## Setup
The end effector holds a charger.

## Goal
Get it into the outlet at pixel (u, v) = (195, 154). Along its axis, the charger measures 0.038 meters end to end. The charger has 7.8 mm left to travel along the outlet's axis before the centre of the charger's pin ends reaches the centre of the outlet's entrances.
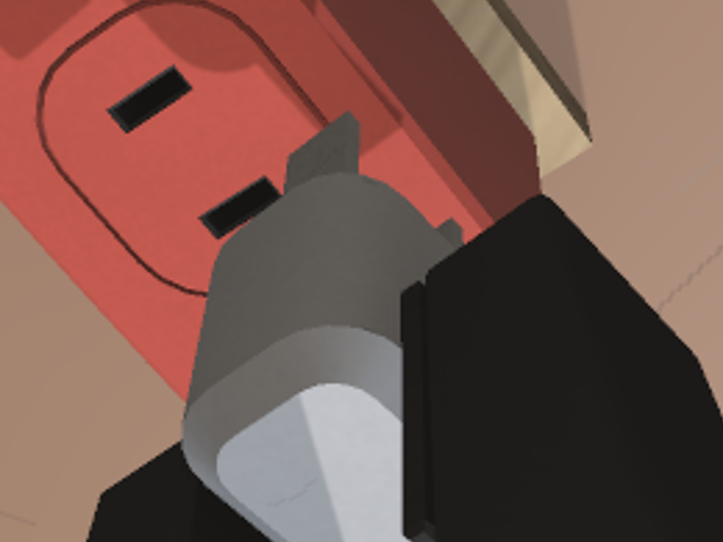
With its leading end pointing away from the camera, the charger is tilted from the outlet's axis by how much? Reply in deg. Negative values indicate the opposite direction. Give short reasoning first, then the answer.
If it were straight, the charger would be seen about 28° from end-on
It's seen about 30° from end-on
Its back end leans 30 - 28 = 2° further from the camera, so its leading end points nearer to the camera
=> -2
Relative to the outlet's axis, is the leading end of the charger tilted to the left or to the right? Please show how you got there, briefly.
Leading end at (376, 190)
30 mm back along its center line: (371, 424)
If it were straight, that would be at (355, 416)
The difference has a component of 17.7 px to the right
At about 15.87 px/mm, that's 17.7 / 15.87 = 1.1 mm
Its back end leans asin(1.1 / 30) = 2° that way, so its leading end points to the left
=> left
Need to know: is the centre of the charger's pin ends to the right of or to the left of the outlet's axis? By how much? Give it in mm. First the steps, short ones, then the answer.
Leading end at (376, 190), outlet at (195, 154)
Gap along the axis ≈ 7.8 mm
Pushed straight in, it lands at (380, 147)
Its miss has a component of 179.4 px to the right
Scale that way ≈ 11.68 px/mm
Offset = 179.4 / 11.68 = 15.4 mm
=> 15.4 mm right
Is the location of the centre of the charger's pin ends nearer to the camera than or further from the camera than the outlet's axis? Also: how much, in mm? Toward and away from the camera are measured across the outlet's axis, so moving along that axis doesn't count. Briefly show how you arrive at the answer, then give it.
Leading end at (376, 190), outlet at (195, 154)
Gap along the axis ≈ 7.8 mm
Pushed straight in, it lands at (380, 147)
Its miss has a component of 46.6 px nearer to the camera
Scale that way ≈ 10.34 px/mm
Offset = 46.6 / 10.34 = 4.5 mm
=> 4.5 mm nearer
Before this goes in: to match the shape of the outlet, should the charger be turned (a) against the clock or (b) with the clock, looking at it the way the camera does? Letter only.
b
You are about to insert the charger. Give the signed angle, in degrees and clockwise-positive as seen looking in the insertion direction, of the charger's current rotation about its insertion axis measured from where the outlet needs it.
-4°
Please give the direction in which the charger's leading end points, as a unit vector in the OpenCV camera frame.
[0.02, -0.39, 0.92]
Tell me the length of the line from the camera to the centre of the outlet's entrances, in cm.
12.8 cm
